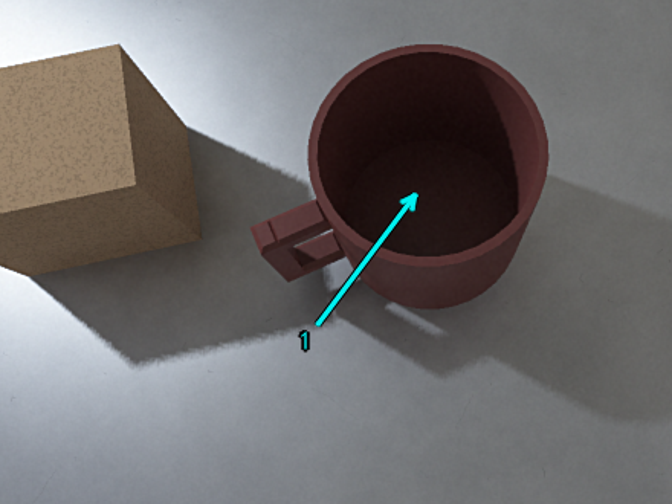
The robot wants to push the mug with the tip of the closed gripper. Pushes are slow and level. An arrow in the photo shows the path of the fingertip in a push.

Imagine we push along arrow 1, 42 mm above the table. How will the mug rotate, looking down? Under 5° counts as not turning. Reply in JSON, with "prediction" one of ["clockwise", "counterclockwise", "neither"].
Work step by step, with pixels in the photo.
The push goes from [318, 323] to [414, 195].
In the photo, it goes mostly up.
The center of mass is at [417, 201]. Projected to the push's height, it's at [416, 193].
The push's line passes through the center of mass.
Pushing up, through the center of mass, slides it with almost no turn.
Answer: {"prediction": "neither"}
